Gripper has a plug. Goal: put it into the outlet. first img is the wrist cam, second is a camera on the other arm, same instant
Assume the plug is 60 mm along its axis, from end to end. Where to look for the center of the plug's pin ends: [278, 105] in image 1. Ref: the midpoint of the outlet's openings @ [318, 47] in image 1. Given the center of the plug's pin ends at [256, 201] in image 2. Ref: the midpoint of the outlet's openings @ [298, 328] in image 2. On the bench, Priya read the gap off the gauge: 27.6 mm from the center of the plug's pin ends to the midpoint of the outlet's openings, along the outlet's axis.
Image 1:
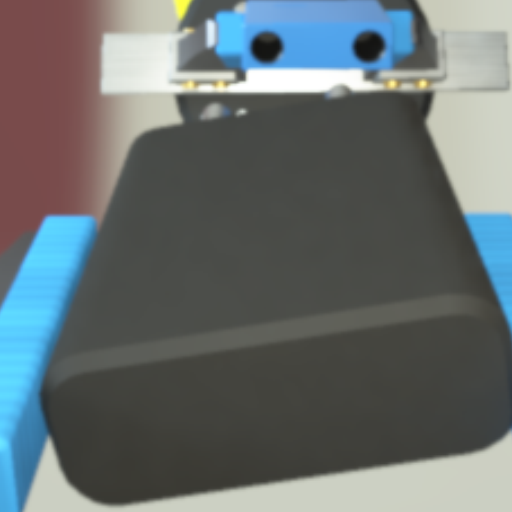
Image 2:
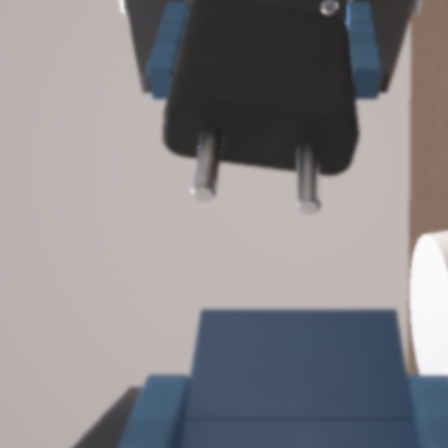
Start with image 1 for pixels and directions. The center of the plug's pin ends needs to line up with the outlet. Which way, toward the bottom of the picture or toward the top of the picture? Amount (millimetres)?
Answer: Up, 2 mm

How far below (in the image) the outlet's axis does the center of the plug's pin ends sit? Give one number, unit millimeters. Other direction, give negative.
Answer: +2

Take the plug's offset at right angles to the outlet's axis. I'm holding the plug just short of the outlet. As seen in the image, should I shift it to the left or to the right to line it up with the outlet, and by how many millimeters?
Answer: To the right, 8 mm

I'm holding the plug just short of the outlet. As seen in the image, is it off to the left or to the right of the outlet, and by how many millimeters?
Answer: To the left, 8 mm

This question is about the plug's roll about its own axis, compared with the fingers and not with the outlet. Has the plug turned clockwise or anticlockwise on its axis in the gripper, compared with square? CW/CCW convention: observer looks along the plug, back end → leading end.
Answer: Anticlockwise

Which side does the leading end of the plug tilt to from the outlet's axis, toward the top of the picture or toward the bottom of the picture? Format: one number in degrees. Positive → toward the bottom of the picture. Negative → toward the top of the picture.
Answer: -6

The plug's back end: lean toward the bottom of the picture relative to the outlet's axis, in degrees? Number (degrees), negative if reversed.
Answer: +6

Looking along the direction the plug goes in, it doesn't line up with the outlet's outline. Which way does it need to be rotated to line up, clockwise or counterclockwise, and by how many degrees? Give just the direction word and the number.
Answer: clockwise 10

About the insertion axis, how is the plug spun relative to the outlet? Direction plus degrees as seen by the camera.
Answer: CCW 10°
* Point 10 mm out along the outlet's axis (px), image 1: [321, 61]
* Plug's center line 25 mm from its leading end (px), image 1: [278, 189]
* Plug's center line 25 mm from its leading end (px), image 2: [262, 117]
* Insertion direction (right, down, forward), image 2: [0.00, 0.57, -0.82]
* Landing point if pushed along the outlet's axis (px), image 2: [246, 317]
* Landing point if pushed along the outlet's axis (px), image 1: [277, 59]
